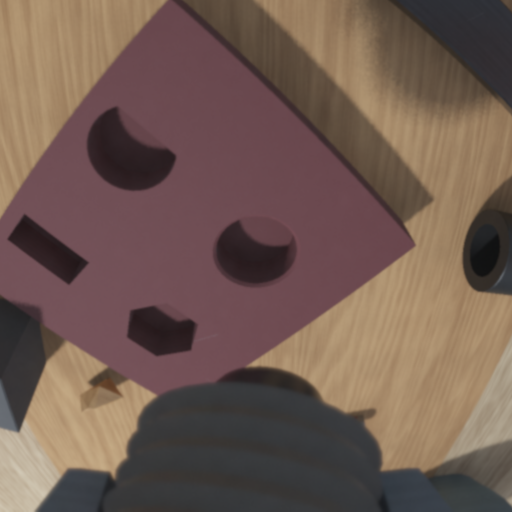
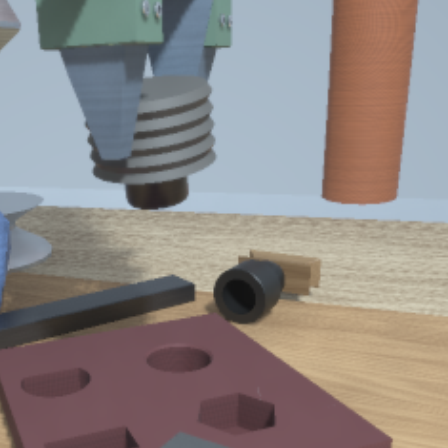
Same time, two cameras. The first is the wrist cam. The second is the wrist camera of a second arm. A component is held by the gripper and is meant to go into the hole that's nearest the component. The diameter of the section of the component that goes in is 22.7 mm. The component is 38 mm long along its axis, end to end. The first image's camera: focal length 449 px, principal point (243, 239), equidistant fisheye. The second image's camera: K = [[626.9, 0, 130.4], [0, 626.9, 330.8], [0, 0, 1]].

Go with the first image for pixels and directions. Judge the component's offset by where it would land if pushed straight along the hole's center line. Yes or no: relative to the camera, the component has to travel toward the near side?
No
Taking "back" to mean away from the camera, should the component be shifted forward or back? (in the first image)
back
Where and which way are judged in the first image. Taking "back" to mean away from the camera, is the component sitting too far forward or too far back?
too far forward
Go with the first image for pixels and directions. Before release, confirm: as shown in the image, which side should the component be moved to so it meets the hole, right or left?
Left
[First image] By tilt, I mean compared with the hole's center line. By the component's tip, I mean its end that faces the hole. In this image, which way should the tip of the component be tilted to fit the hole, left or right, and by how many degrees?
Left, 11 degrees
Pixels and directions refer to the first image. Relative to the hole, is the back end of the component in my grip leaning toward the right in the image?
No
